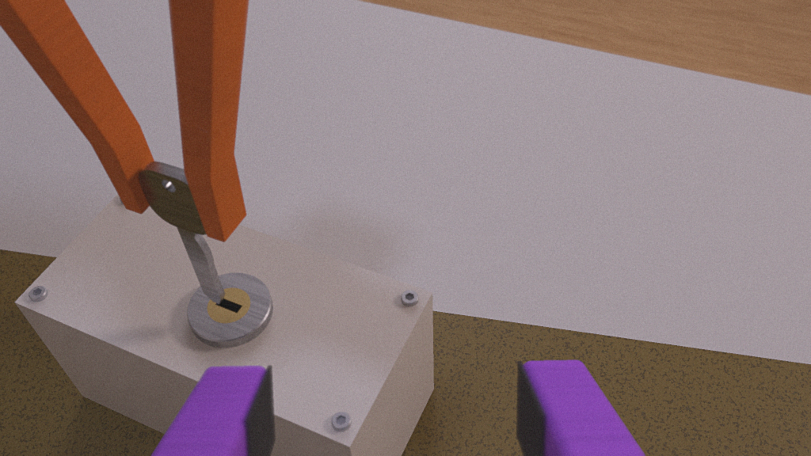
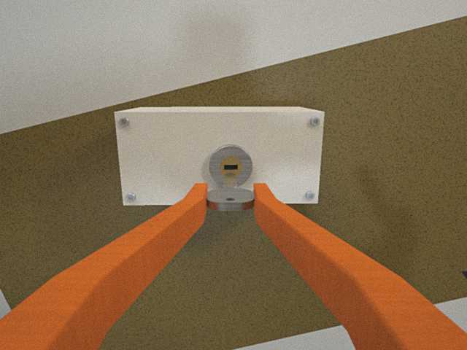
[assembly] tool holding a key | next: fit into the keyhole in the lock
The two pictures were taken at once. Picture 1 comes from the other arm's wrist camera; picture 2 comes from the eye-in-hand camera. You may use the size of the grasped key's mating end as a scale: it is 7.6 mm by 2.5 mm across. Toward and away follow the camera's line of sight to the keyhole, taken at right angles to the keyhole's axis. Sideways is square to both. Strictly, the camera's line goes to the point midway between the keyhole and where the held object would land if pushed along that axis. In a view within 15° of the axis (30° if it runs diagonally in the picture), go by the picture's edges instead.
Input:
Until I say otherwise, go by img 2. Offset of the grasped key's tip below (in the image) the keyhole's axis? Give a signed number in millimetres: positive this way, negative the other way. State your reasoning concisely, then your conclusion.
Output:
Tip at [231, 175], keyhole at [230, 167]
Gap along the axis ≈ 6.9 mm
Pushed straight in, it lands at [230, 172]
Its miss has a component of 5.0 px down in the image
Scale that way ≈ 1.61 px/mm
Offset = 5.0 / 1.61 = 3.1 mm
So: +3.1
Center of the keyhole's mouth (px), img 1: [228, 305]
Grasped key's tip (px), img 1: [218, 299]
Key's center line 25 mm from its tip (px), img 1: [197, 245]
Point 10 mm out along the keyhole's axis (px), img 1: [222, 286]
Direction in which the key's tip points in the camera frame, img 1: [0.06, 0.67, 0.74]
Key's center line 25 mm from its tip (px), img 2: [230, 187]
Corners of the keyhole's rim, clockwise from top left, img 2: [224, 164], [237, 164], [237, 169], [224, 169]
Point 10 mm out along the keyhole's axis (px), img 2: [231, 171]
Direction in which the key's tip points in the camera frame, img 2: [0.00, -0.24, 0.97]
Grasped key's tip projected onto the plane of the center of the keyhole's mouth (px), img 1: [223, 312]
